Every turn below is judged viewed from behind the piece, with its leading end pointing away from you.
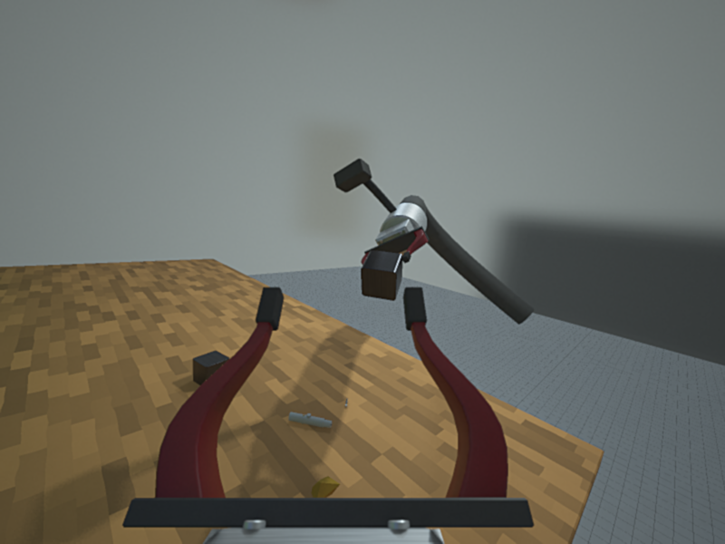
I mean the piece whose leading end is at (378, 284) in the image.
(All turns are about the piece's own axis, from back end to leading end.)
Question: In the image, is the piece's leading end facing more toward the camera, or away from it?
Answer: Toward
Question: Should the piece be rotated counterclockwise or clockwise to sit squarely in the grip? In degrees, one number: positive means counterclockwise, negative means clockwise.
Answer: -31
